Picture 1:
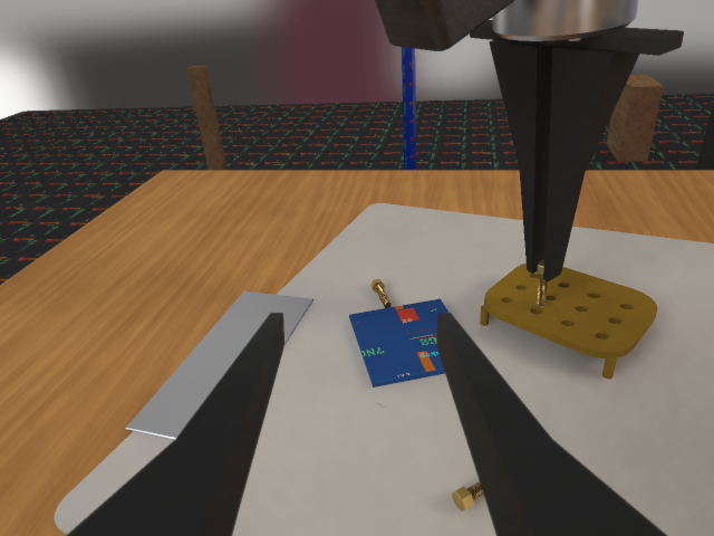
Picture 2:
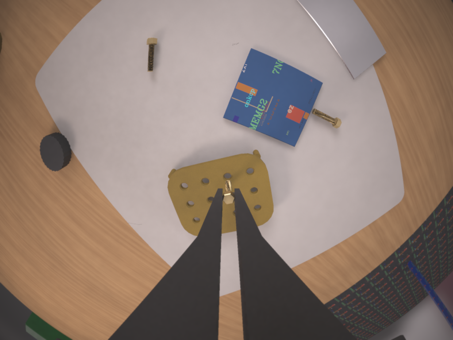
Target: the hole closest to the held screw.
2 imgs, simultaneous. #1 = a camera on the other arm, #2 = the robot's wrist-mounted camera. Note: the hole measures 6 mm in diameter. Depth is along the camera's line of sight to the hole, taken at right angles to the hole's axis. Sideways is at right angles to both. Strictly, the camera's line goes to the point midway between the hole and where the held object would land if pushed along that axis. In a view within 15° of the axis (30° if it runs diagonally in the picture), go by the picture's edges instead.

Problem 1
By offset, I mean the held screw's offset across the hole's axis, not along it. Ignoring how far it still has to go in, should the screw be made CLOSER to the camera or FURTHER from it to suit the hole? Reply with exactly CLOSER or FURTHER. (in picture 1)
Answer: CLOSER

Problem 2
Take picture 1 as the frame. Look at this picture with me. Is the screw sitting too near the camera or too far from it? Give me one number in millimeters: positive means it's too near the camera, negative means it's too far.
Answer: -3.6 mm

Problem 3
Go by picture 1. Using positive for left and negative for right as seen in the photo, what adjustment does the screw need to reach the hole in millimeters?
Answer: +2.2 mm

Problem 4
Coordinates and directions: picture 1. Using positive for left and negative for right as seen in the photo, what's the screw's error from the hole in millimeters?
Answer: -2.2 mm
